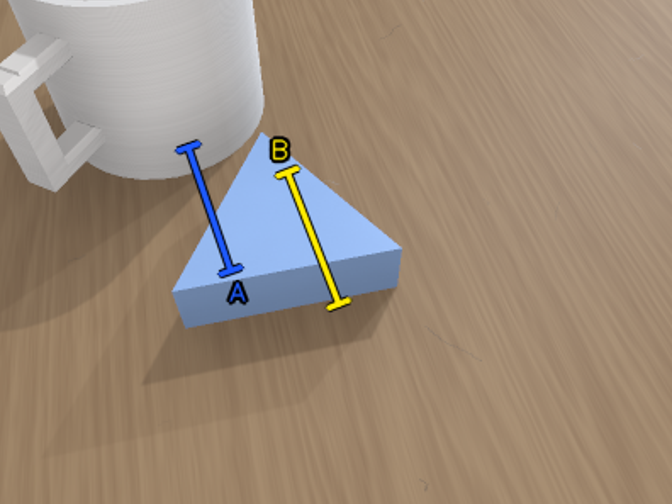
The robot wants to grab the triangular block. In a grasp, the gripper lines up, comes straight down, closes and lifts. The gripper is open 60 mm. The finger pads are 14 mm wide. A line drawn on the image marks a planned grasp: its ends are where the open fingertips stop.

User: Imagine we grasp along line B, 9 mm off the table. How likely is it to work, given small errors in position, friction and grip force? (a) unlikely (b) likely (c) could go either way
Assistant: a
